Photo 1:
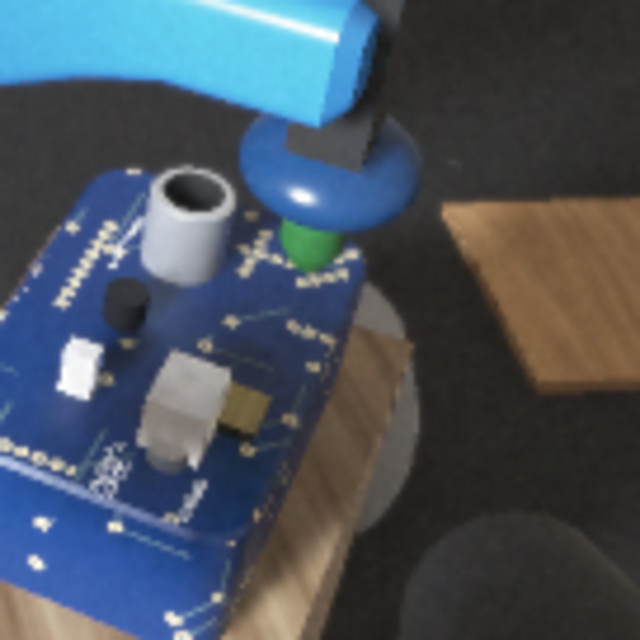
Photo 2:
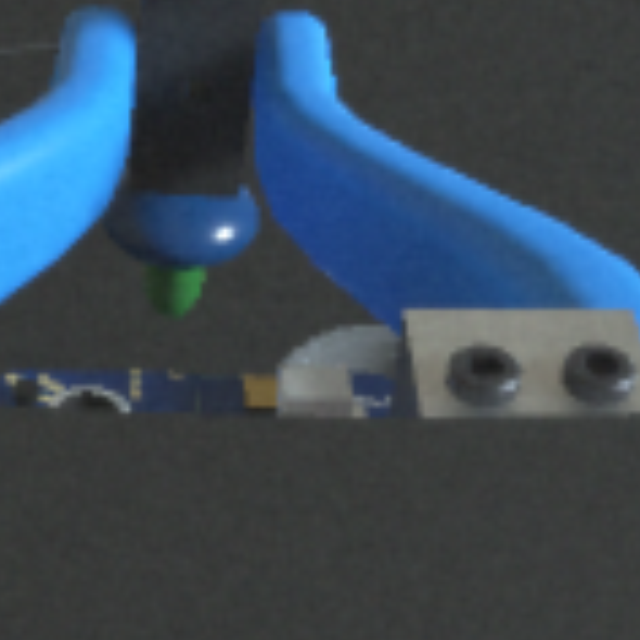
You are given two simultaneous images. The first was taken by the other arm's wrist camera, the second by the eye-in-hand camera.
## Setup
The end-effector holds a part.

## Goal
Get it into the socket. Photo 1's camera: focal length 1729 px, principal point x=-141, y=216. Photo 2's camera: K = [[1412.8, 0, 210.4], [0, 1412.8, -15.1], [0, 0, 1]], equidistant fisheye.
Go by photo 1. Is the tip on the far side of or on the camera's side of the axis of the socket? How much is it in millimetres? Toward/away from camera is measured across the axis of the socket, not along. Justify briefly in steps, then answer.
Photo 1: tip at x=307, y=260, socket at x=194, y=192
Photo 2: tip at x=170, y=308, socket at x=87, y=412
Let g be the gap along the axis, d the offset away from photo 1's camera, and s the offset to the right in photo 1
s ≈ 14.2 mm
In photo 1 it looks -5.2 mm out along the axis: 0.79 g + 0.61 d - 0.03 s = -5.2
In photo 2 it looks 10.6 mm across the axis (right is positive): -0.99 d - 0.12 s = 10.6
Solving: g = 3.6 mm, d = -12.4 mm
Answer: 12.4 mm to the camera's side

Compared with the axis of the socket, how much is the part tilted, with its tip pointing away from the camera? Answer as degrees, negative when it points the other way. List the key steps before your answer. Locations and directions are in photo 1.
Tip at x=307, y=260
20 mm back along its center line: x=340, y=121
If it were straight, that would be at x=344, y=115
The difference has a component of 6.2 px towards the camera
At about 5.51 px/mm, that's 6.2 / 5.51 = 1.1 mm
Its rear end leans asin(1.1 / 20) = 3° that way, so its tip points away from the camera
Answer: 3
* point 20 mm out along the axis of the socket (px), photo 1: x=220, y=54
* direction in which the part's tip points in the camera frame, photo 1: [0.01, 0.74, 0.68]
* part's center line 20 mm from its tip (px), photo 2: x=183, y=172
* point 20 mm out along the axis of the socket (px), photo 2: x=84, y=273
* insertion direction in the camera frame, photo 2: [-0.03, 0.92, 0.40]
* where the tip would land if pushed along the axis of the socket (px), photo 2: x=169, y=330
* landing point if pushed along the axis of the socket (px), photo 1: x=301, y=283

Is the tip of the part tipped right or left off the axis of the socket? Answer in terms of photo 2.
left

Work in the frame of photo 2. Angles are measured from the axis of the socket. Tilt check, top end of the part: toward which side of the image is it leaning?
Right

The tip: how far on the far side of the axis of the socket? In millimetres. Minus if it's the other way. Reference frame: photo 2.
16.0

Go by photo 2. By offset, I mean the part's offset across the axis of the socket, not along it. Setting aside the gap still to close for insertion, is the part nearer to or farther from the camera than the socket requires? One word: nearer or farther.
farther
